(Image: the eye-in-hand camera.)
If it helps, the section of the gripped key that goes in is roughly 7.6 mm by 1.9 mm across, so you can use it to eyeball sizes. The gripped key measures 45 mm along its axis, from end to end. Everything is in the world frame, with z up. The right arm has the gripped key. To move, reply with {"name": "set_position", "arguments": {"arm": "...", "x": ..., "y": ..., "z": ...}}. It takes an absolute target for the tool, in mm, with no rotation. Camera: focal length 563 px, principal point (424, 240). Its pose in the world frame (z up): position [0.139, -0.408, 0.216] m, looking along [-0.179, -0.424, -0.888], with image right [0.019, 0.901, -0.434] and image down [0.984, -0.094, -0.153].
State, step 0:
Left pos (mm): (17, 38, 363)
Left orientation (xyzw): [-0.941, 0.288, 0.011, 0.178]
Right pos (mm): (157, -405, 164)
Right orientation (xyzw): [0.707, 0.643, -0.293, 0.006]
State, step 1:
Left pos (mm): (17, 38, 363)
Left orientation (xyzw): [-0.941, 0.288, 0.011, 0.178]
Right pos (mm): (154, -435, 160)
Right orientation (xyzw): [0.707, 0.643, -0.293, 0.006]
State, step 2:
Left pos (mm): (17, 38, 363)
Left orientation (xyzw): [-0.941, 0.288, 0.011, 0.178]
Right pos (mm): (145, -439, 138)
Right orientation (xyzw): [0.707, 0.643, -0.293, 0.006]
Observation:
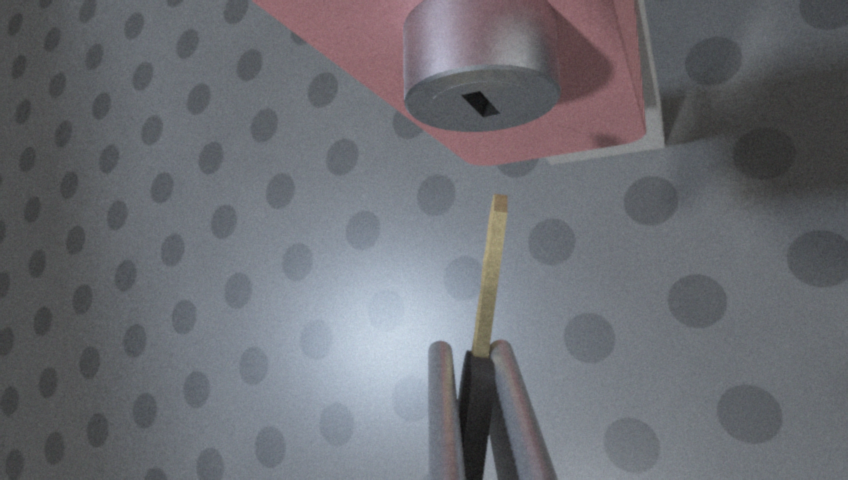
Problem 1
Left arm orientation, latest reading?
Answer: [-0.941, 0.288, 0.011, 0.178]
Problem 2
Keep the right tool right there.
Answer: {"name": "set_position", "arguments": {"arm": "right", "x": 145, "y": -439, "z": 138}}
